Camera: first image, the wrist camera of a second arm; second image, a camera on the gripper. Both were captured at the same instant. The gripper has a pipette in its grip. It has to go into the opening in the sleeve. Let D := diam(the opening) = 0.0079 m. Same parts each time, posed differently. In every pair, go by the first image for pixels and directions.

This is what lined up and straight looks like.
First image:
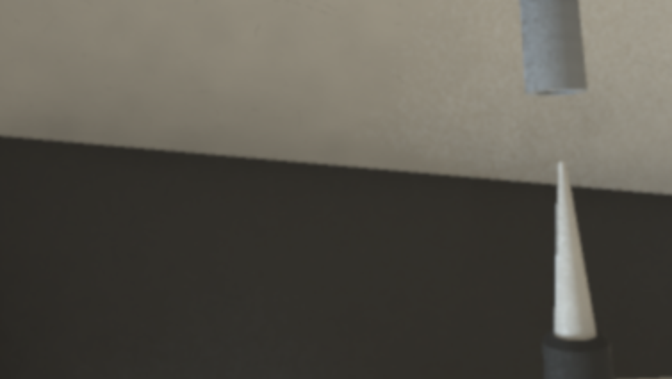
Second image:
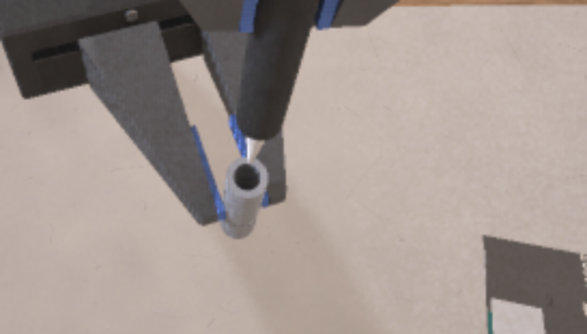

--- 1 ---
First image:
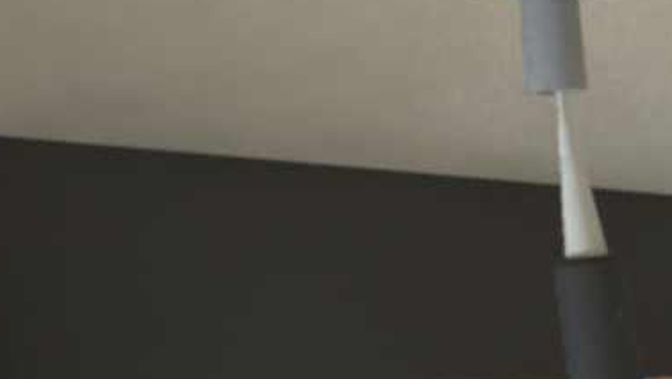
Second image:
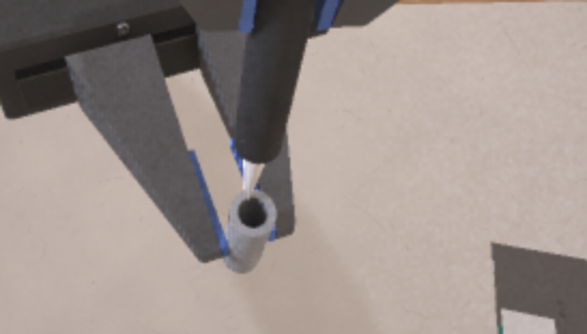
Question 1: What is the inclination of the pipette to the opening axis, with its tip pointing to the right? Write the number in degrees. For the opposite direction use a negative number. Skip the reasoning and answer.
-4
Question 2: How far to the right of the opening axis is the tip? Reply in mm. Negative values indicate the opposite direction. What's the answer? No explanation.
+1
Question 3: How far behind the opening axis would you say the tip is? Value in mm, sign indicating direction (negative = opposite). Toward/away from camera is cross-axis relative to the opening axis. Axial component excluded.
-4
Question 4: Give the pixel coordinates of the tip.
(560, 91)

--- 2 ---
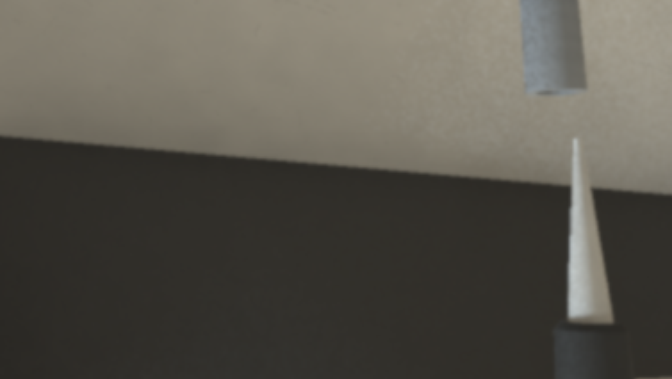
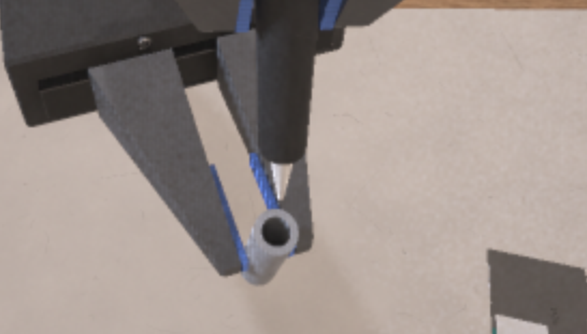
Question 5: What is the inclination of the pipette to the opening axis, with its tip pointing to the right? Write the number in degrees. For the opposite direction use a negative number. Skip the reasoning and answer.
+1
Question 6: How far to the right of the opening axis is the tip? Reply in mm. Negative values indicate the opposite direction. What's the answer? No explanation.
+3
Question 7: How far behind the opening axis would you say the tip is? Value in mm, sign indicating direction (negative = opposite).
-5
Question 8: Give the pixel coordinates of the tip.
(577, 139)

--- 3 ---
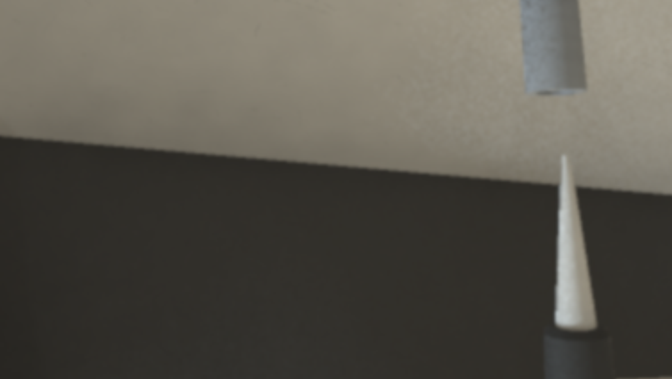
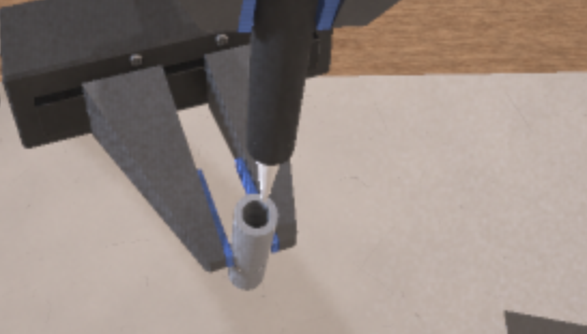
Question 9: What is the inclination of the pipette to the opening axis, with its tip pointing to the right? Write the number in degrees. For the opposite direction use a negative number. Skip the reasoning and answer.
+1
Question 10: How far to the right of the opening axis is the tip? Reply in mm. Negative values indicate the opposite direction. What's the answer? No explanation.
+1
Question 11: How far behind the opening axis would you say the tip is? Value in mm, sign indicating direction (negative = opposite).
+1
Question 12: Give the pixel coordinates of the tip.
(565, 155)
